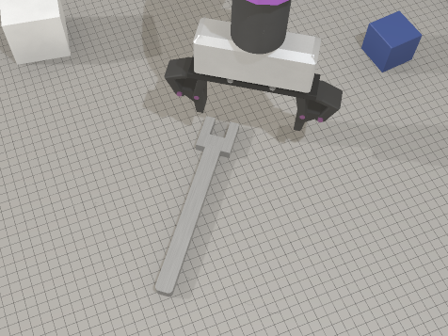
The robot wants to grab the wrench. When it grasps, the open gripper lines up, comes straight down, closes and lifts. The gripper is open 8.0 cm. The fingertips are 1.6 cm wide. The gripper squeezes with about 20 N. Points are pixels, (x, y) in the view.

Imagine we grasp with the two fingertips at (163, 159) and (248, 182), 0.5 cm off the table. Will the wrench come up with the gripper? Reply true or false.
true
